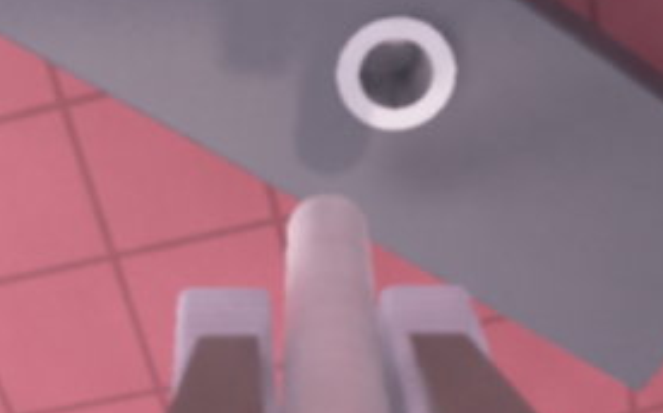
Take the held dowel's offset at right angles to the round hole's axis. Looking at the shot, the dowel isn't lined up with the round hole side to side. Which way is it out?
Left
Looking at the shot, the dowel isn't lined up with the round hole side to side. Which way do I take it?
Right
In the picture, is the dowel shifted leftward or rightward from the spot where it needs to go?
It's shifted leftward.
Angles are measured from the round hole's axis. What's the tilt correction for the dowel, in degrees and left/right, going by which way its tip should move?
2° left
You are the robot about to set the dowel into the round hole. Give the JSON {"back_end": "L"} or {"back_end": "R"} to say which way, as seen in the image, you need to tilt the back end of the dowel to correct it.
{"back_end": "R"}
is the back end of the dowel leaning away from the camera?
no
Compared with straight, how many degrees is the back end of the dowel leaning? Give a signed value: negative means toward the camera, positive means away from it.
-7°
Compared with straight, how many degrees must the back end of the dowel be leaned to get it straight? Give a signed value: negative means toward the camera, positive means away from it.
+7°
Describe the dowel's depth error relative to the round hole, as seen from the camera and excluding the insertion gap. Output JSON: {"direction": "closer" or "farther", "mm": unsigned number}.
{"direction": "farther", "mm": 12}
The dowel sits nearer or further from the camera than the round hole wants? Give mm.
Further, 12 mm.
